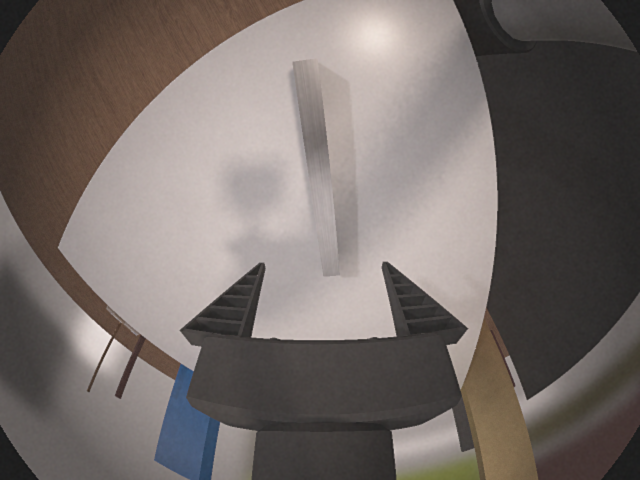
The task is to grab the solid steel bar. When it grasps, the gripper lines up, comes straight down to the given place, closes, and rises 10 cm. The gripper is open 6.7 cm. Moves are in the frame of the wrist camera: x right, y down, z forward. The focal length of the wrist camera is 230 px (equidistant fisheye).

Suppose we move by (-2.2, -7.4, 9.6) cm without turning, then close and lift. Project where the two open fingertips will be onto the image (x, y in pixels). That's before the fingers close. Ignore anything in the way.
(267, 181) and (333, 180)

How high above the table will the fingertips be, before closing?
1.0 cm

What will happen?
It's held firmly, and lifts cleanly.

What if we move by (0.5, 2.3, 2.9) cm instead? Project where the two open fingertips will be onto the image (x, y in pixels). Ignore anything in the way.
(281, 293) and (376, 292)

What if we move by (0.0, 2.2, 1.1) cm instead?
(270, 297) and (376, 296)

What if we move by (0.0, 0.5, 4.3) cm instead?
(278, 265) and (366, 265)
